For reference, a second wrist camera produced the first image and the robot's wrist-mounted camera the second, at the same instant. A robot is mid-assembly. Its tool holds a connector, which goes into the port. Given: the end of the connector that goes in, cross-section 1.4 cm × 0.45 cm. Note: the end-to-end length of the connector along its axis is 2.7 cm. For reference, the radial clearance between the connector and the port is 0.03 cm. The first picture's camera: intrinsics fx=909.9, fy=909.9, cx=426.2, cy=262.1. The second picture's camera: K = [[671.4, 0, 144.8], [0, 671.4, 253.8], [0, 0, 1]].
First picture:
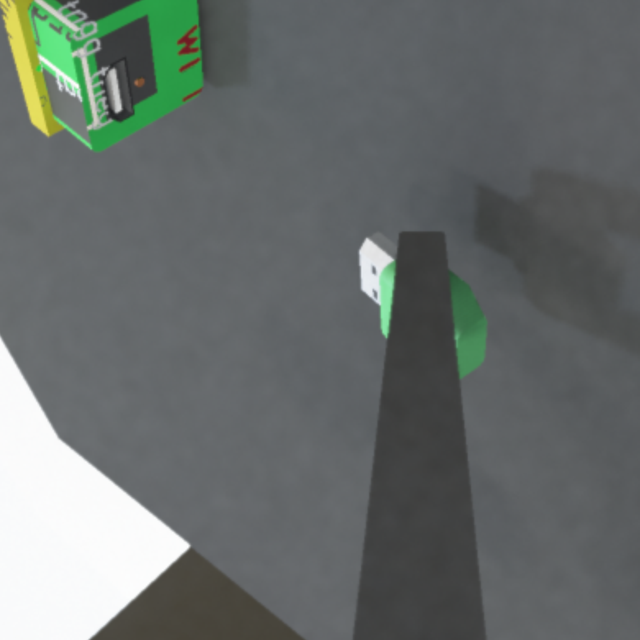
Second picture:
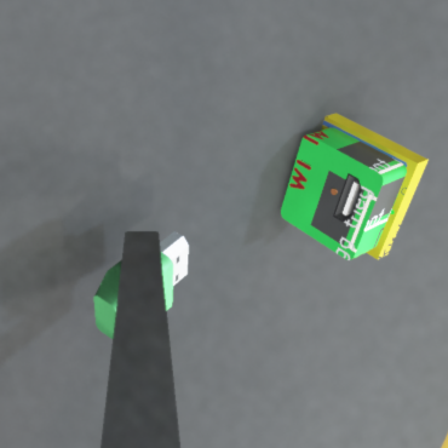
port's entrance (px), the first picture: [118, 92]
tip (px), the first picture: [369, 264]
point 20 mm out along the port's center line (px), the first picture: [184, 143]
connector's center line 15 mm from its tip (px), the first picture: [422, 308]
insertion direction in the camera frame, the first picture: [-0.76, -0.56, 0.32]
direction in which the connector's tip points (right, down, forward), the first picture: [-0.66, -0.52, 0.55]
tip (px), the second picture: [181, 255]
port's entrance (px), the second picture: [348, 199]
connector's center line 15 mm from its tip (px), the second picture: [141, 288]
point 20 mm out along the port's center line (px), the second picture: [307, 216]
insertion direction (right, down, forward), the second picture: [0.76, -0.29, 0.58]
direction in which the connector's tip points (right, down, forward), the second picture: [0.66, -0.52, 0.55]
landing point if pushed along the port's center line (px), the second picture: [338, 192]
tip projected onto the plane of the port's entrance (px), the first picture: [134, 85]
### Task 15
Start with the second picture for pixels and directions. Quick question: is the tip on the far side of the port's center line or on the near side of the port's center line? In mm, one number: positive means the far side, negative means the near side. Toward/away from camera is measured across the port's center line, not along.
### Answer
2
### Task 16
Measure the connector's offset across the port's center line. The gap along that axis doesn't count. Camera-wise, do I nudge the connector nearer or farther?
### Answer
nearer
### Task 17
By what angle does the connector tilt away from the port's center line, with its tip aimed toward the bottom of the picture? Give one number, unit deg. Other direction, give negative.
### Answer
-14
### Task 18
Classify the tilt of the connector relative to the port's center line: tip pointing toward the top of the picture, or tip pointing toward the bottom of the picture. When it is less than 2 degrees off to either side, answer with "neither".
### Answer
up
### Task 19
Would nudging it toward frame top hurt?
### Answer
Yes
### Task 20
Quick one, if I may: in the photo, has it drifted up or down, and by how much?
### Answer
Up, 3 mm
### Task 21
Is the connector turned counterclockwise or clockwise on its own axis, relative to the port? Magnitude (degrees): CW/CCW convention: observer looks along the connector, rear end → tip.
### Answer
0 degrees
